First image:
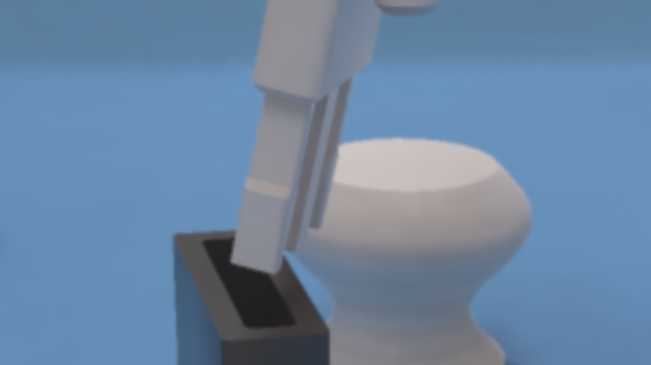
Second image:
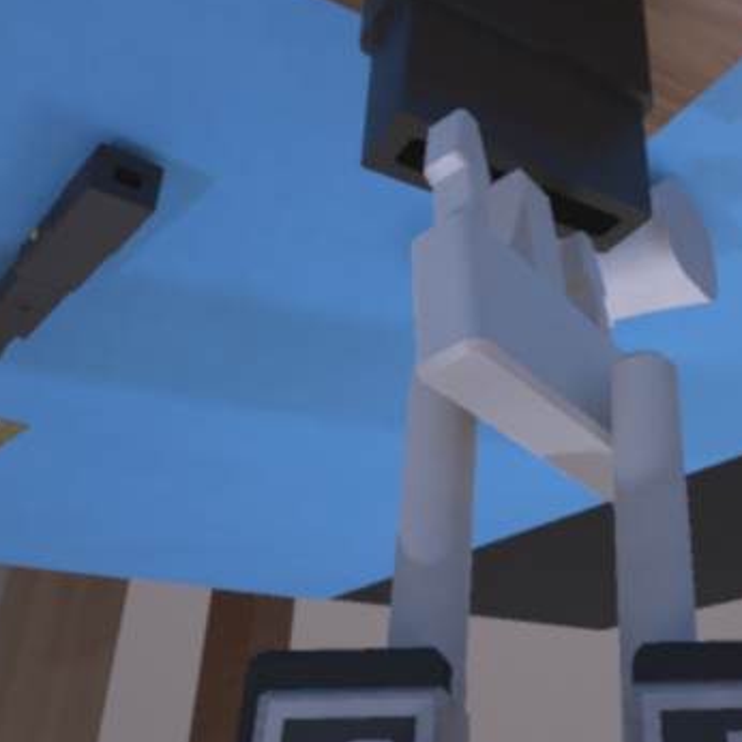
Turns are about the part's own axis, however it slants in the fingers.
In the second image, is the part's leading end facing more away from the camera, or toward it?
away

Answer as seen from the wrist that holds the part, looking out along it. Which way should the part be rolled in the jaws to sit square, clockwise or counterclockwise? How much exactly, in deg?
32 degrees clockwise

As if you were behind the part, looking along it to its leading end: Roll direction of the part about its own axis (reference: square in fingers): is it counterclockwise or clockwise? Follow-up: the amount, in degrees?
32 degrees counterclockwise

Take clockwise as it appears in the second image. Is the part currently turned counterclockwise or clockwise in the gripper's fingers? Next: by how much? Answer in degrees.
32 degrees counterclockwise
